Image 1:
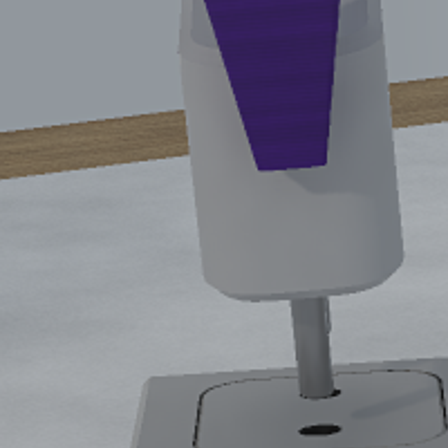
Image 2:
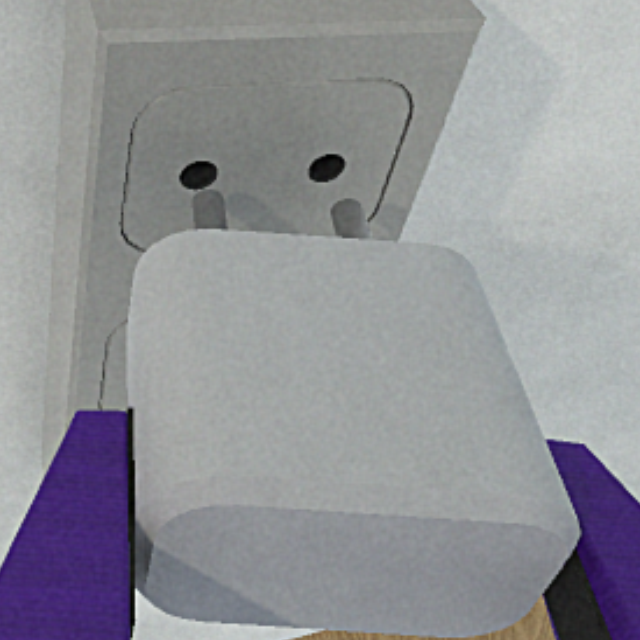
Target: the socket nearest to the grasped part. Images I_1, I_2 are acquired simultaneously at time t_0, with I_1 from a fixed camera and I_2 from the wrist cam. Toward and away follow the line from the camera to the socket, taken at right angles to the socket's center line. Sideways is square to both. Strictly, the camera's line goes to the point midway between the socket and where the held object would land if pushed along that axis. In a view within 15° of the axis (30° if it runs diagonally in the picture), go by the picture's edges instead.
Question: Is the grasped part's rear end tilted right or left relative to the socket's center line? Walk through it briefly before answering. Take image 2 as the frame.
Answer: Tip at (276, 203)
30 mm back along its center line: (312, 391)
If it were straight, that would be at (358, 394)
The difference has a component of 41.0 px left
At about 9.09 px/mm, that's 41.0 / 9.09 = 4.5 mm
Its rear end leans asin(4.5 / 30) = 9° that way, so its tip points right
So: Left
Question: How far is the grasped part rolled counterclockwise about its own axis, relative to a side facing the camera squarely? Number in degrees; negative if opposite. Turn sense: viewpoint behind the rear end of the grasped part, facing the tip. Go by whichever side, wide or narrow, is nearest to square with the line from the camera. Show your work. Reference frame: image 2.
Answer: Across its tip, its midline runs from (192, 197) to (361, 209)
Square to the camera, that would run from (193, 216) to (363, 189)
So it's rolled about 18° clockwise
So: -18
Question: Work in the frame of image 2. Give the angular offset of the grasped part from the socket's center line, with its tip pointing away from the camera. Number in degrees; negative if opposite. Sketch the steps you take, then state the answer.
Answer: If it were straight, the grasped part would be seen about 49° from end-on
It's seen about 44° from end-on
Its rear end leans 49 - 44 = 5° closer to the camera, so its tip points farther from the camera
So: 5
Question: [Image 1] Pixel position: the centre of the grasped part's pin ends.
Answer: (316, 363)
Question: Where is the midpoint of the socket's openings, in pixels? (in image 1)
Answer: (320, 411)
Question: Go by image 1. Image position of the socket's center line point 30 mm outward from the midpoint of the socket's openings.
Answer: (303, 183)
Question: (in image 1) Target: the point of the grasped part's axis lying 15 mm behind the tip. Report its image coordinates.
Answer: (305, 255)
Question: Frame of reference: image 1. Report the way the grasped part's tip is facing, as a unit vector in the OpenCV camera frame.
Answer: [0.10, 0.95, 0.29]
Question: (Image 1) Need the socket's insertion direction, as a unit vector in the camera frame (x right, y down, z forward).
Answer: [0.08, 0.99, 0.12]
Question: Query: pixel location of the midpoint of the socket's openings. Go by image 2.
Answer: (263, 171)
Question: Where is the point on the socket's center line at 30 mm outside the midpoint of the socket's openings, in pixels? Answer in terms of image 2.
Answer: (338, 347)
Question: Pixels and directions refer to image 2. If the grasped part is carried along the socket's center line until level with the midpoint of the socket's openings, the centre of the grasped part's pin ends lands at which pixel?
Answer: (263, 171)
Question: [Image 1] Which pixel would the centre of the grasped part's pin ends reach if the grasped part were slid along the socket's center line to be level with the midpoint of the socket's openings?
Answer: (319, 411)
